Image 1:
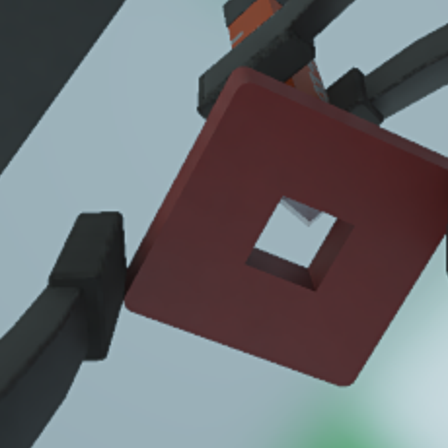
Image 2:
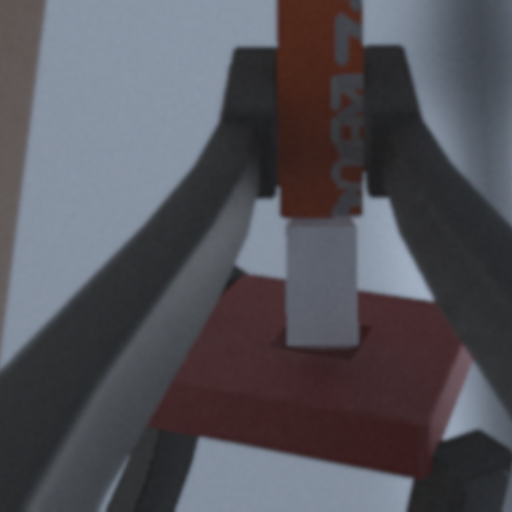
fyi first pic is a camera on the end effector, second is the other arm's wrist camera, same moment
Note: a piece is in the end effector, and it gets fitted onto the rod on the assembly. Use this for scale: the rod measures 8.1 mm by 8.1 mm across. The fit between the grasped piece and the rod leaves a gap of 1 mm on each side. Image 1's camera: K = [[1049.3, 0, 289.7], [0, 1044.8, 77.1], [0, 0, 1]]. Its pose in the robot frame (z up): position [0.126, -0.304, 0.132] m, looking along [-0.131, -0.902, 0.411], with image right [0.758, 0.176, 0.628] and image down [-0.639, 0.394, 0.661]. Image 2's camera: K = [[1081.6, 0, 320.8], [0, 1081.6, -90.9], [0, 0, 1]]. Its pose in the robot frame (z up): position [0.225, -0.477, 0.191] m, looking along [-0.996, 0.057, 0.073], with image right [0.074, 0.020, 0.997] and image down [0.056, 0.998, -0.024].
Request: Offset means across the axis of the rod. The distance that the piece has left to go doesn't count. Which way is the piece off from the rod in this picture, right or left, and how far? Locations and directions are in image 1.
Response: Left, 3.3 mm
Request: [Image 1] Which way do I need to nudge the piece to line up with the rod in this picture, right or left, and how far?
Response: Right, 3.3 mm
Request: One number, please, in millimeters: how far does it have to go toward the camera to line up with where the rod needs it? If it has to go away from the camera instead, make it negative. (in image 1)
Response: +2.0 mm
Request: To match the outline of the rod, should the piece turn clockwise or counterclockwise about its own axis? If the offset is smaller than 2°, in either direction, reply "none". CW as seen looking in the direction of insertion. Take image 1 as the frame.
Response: Clockwise
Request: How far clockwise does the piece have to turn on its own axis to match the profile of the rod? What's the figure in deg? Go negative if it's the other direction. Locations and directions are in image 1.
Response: +18
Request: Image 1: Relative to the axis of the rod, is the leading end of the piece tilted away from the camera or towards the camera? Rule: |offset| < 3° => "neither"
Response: Away
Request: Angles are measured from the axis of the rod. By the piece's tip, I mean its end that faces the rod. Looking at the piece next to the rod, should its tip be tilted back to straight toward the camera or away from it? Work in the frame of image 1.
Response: Its tip should be tilted back toward the camera.
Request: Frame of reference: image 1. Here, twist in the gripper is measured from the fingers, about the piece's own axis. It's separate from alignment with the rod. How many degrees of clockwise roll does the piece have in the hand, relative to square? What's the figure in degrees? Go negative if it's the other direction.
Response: +30
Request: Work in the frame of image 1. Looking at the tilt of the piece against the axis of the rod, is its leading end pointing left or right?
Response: Left
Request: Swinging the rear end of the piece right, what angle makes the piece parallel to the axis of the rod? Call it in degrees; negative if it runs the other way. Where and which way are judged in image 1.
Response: -3
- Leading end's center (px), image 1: (291, 222)
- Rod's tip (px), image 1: (311, 194)
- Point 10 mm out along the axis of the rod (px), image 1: (323, 238)
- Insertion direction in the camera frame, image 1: [-0.13, -0.43, 0.90]
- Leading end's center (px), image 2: (321, 336)
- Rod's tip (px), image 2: (322, 335)
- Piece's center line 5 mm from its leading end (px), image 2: (320, 377)
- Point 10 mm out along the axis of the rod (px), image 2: (322, 415)
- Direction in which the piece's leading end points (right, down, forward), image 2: [0.03, -1.00, -0.03]
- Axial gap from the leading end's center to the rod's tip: 2.2 mm
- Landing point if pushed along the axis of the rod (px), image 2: (321, 319)
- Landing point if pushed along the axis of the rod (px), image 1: (289, 213)
